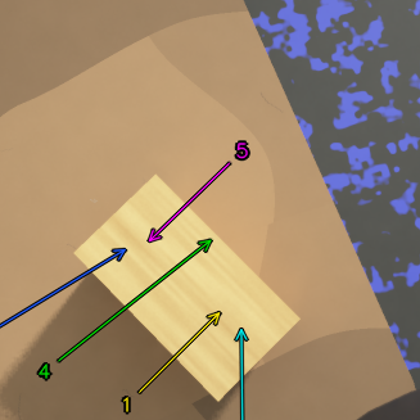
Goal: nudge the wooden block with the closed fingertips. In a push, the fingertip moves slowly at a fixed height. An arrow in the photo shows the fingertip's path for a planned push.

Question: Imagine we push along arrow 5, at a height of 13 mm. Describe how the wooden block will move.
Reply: It slides, and turns counterclockwise by about 30° (seen from above).
